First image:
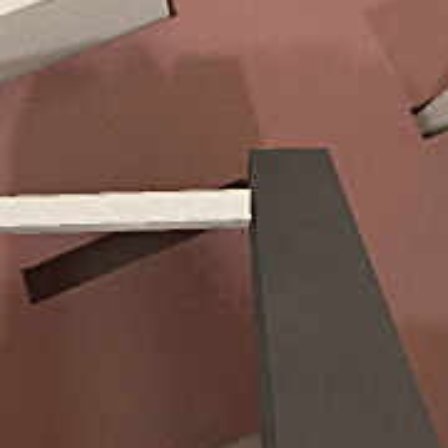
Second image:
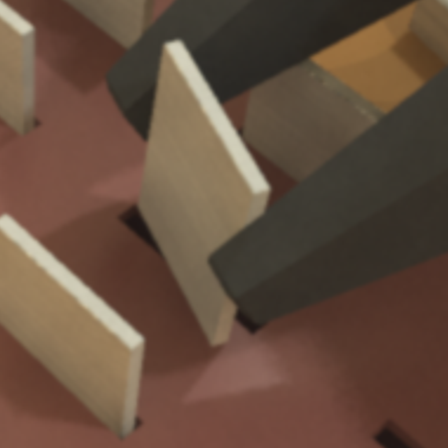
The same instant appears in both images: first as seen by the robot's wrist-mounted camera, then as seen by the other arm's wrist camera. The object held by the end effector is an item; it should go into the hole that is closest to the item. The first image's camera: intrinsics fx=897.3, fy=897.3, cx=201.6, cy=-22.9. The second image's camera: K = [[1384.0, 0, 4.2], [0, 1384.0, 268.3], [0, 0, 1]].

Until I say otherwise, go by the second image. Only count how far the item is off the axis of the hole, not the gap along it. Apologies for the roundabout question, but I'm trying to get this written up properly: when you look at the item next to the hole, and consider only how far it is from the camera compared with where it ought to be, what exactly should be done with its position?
Move it farther from the camera
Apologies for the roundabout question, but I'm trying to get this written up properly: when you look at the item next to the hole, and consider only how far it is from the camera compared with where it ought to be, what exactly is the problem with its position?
It's too close to the camera
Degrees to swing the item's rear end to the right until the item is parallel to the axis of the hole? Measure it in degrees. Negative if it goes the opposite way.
-2
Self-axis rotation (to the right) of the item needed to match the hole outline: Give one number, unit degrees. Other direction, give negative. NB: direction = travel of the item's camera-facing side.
20
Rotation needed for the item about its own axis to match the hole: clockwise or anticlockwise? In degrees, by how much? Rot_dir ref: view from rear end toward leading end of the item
20 degrees anticlockwise
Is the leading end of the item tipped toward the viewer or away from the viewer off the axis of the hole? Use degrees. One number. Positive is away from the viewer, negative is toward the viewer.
0
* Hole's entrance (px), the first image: (139, 240)
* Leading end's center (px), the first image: (134, 220)
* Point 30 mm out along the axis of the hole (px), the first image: (104, 225)
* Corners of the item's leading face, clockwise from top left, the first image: (22, 213), (246, 206), (247, 227), (21, 233)
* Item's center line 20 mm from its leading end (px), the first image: (107, 214)
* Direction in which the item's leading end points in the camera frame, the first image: [0.04, 0.29, 0.96]
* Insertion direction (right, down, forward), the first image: [0.02, 0.31, 0.95]
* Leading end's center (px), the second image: (180, 272)
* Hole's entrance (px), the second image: (192, 266)
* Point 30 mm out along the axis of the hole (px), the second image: (216, 117)
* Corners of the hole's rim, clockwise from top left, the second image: (116, 217), (136, 203), (272, 319), (252, 335)
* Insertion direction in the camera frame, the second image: [0.02, 0.58, 0.81]
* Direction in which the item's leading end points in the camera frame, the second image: [-0.02, 0.58, 0.82]
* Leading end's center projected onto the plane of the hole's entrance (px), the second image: (180, 274)
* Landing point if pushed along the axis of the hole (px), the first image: (134, 220)
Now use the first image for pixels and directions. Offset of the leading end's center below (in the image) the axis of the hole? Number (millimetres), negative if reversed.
-2.0
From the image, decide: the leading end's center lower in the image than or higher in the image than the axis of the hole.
Higher
